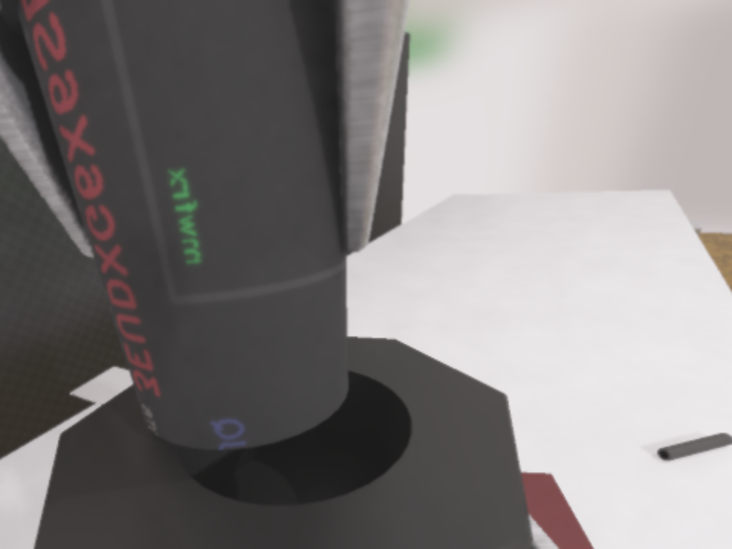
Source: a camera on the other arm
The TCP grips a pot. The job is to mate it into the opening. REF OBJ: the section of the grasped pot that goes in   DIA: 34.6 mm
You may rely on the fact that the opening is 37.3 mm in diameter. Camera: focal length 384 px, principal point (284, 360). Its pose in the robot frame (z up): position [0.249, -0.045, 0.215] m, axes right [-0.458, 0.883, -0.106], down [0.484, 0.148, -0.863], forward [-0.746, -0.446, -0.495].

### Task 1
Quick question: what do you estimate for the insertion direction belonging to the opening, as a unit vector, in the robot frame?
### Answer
[0.07, 0.04, -1.00]
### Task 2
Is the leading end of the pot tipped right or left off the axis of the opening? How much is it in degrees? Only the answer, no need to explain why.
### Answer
1° left
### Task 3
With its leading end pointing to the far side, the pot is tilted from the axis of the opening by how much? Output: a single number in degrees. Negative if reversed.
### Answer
-2
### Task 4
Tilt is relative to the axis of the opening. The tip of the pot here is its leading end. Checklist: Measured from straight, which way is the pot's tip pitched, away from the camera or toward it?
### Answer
The tip is pitched 2° toward the camera.
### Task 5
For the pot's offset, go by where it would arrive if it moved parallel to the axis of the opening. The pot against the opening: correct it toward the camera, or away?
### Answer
toward the camera
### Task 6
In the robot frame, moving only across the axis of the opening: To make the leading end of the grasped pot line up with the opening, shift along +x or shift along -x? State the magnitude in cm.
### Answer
0.10 cm +x
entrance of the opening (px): (292, 417)
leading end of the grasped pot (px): (246, 388)
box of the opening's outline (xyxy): [177, 366, 411, 505]
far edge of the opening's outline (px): (280, 368)
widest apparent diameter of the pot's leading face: 206 px
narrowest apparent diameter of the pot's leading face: 95 px
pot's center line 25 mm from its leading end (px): (223, 237)
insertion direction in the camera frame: [0.11, 0.90, 0.42]
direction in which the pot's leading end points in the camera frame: [0.10, 0.91, 0.40]
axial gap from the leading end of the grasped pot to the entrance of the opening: 0.34 cm
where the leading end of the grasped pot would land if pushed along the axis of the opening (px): (249, 405)
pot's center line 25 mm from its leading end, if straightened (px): (221, 238)
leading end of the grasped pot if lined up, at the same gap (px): (290, 399)
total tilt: 2°
